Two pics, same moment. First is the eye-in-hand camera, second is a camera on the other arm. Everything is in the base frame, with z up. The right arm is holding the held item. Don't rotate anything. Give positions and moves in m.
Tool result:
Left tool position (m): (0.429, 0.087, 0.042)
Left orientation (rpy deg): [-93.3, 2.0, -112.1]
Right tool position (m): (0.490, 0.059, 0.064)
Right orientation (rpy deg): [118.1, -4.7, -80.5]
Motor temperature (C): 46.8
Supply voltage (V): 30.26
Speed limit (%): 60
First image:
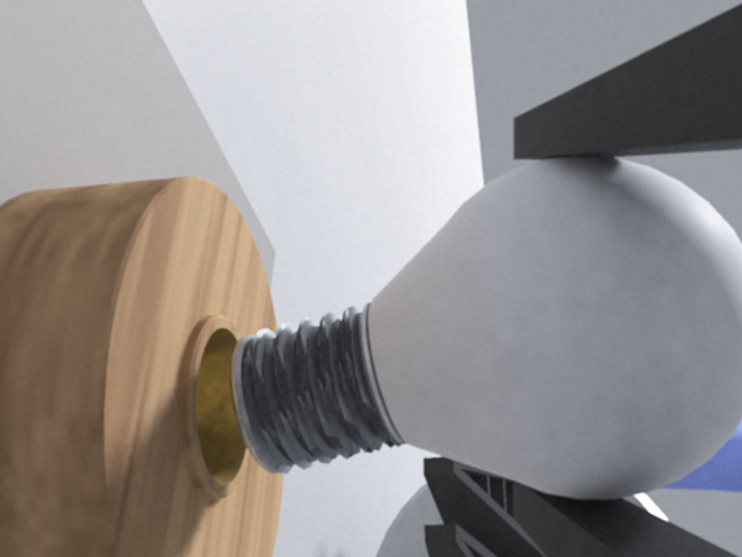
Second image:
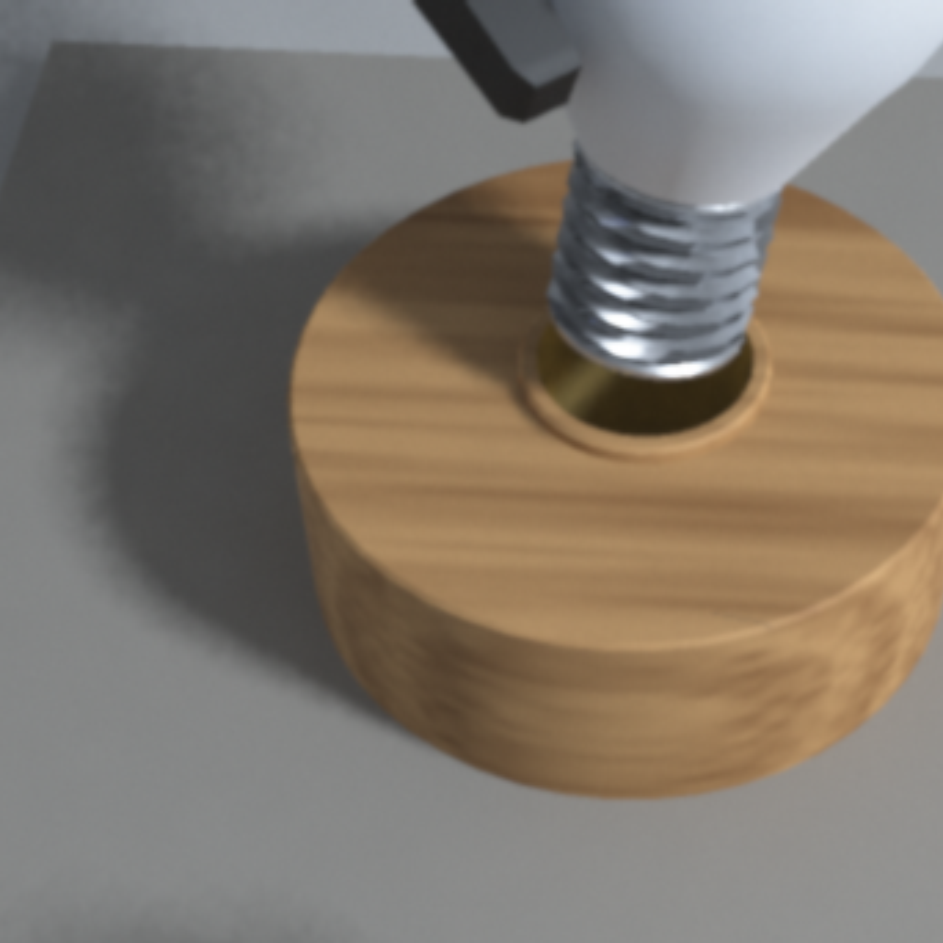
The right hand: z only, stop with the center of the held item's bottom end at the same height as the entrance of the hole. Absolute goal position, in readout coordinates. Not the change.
(0.490, 0.059, 0.060)
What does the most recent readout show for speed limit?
60%
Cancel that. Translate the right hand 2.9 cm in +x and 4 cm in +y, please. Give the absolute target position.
(0.519, 0.099, 0.064)
